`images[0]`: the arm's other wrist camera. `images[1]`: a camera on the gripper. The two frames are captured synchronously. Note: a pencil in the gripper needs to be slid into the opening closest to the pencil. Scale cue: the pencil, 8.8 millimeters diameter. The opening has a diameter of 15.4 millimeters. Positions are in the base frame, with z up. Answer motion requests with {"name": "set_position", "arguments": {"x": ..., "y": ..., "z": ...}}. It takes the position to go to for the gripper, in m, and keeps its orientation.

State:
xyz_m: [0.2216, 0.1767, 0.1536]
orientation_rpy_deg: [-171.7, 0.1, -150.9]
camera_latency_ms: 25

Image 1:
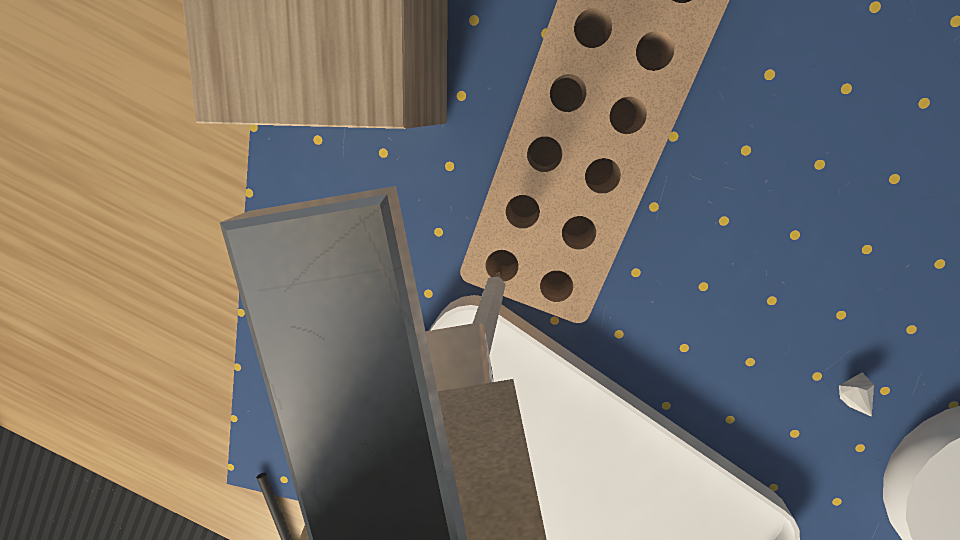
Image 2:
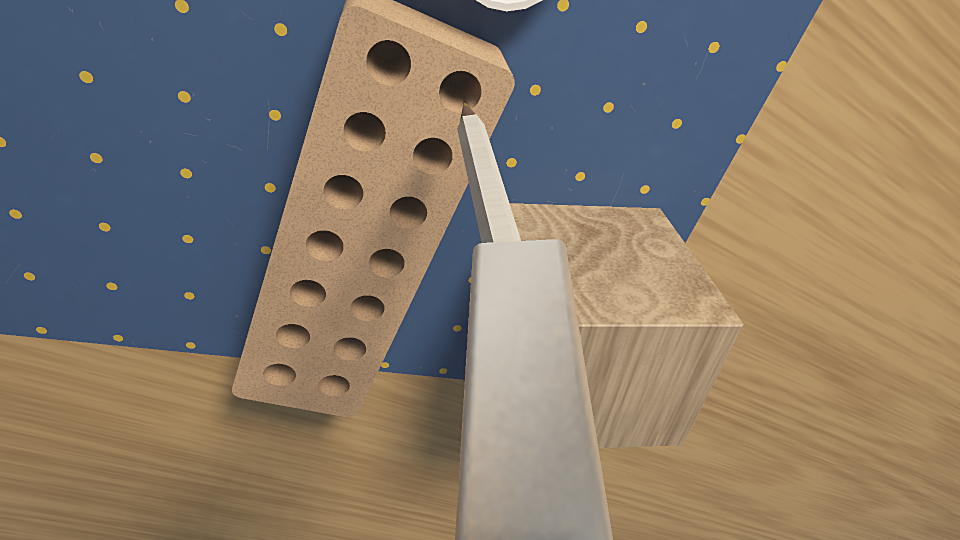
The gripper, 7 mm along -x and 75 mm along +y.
{"name": "set_position", "arguments": {"x": 0.2146, "y": 0.2517, "z": 0.1536}}
